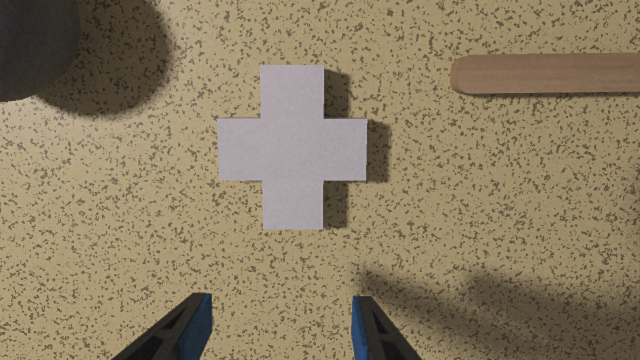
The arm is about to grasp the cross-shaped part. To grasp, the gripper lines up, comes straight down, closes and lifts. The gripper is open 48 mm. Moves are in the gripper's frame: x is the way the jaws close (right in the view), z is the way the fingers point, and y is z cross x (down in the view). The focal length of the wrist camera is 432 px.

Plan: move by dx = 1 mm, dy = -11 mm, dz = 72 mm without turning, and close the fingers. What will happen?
It's held firmly, and lifts cleanly.

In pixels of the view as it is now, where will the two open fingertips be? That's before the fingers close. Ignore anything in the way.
(247, 223) and (342, 225)

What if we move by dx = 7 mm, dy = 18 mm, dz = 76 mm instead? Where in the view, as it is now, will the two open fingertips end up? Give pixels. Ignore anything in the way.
(260, 274) and (352, 276)

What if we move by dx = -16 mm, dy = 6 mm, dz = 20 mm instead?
(183, 300) and (306, 302)
